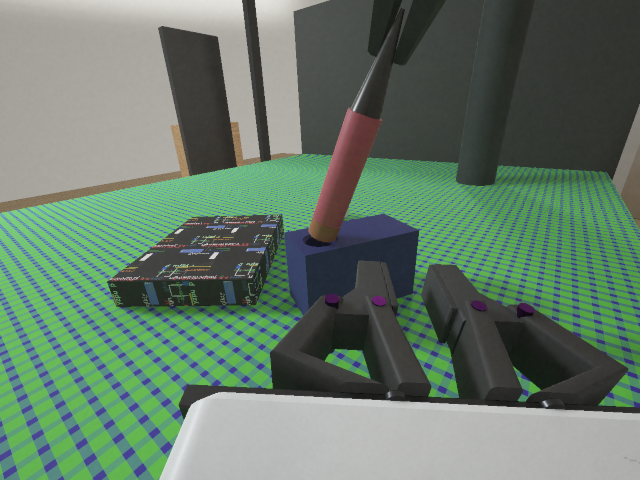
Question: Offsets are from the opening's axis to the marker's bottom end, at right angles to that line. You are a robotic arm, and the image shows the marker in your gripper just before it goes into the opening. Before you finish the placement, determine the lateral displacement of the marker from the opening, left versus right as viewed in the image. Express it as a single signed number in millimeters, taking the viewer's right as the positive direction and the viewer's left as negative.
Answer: +1.1 mm

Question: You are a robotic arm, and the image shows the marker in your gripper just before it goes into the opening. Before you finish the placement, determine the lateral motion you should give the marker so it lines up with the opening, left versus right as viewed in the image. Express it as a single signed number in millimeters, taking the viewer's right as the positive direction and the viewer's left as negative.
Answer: -1.1 mm

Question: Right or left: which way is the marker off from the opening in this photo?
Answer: It's off to the right.

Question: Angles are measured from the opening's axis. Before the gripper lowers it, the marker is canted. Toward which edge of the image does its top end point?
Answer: Right

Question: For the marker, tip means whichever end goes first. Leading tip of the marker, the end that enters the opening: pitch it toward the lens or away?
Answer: Toward the lens

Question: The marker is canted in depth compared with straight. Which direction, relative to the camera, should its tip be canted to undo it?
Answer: Toward the camera
